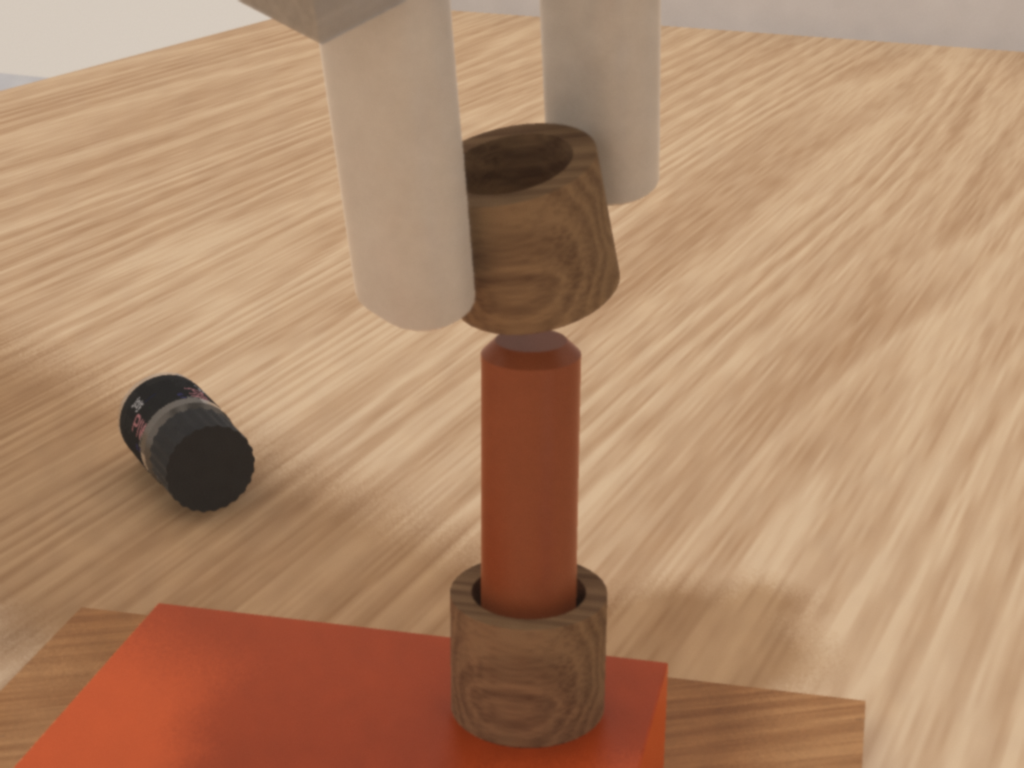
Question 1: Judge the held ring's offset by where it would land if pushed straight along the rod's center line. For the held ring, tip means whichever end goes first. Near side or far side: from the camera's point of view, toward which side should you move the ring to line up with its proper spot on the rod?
Near side
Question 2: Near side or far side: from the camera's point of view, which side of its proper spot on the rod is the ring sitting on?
Far side
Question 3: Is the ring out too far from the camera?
Yes
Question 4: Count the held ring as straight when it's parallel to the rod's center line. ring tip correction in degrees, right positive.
-11
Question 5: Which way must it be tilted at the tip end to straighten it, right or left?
left
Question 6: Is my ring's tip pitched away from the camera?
Yes.
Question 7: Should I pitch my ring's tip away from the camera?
No.
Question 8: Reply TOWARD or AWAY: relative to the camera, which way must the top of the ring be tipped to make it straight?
AWAY
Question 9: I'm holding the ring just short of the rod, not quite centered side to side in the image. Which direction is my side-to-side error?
Rightward.
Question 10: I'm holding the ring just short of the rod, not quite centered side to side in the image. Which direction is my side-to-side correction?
Leftward.
